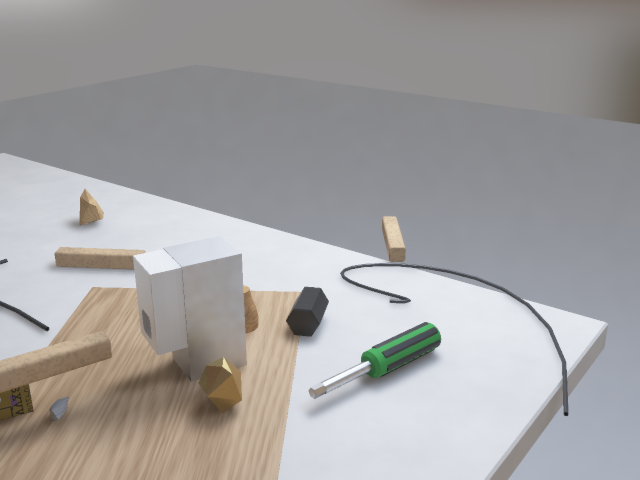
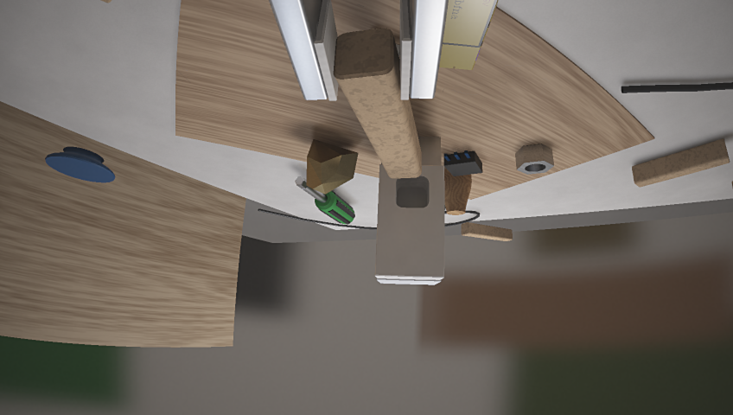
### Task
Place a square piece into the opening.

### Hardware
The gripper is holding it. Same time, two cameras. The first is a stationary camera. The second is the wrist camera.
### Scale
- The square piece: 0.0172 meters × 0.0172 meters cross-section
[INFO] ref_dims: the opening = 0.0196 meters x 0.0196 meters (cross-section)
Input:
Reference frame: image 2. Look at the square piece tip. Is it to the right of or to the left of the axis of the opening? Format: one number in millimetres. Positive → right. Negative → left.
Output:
-4.9

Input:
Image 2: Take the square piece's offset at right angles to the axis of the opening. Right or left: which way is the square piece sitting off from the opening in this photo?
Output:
left

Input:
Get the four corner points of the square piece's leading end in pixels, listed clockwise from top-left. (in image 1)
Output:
(101, 330), (110, 338), (112, 357), (103, 349)

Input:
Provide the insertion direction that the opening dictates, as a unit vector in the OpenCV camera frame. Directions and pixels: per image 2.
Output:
[0.10, 0.26, 0.96]

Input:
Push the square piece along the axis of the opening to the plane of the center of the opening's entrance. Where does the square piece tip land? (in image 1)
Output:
(149, 332)

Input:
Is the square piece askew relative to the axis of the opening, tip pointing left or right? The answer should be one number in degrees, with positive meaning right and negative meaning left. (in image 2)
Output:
+7

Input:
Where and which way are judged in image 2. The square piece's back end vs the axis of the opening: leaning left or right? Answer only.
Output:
left

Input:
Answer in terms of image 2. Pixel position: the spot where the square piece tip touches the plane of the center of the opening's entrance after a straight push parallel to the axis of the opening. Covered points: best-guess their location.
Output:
(404, 182)

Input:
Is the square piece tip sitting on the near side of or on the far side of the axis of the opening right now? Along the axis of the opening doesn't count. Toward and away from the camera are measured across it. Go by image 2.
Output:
far side

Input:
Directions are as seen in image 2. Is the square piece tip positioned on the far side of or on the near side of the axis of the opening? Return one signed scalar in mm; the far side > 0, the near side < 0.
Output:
+5.2

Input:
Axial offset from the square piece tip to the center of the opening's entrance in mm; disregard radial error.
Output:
32.3 mm

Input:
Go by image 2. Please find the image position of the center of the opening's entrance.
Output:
(412, 191)

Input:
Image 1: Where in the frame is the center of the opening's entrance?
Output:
(146, 324)

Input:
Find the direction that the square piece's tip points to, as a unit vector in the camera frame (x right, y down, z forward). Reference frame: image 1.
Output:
[0.79, -0.21, 0.57]

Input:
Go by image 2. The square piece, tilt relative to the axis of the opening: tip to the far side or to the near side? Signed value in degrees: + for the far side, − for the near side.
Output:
+2

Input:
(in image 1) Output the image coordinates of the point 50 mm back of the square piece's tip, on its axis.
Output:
(38, 364)

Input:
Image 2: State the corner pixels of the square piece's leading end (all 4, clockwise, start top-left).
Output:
(389, 149), (419, 147), (420, 176), (389, 177)

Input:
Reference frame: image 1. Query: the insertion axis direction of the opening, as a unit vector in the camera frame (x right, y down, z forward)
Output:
[0.86, -0.20, 0.47]

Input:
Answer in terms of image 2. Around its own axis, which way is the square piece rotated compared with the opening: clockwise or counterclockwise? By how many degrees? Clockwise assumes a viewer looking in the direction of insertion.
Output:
counterclockwise, 1°

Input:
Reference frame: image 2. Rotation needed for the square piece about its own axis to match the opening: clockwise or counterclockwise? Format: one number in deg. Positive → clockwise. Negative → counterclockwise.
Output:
+1

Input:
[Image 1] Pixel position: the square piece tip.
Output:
(107, 344)

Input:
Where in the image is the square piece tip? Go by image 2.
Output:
(404, 162)

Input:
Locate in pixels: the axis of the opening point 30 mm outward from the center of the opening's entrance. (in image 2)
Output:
(413, 174)

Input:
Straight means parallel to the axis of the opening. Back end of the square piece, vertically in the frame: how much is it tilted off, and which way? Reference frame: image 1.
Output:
2°, down

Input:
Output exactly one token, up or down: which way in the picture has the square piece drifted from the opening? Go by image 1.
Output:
down
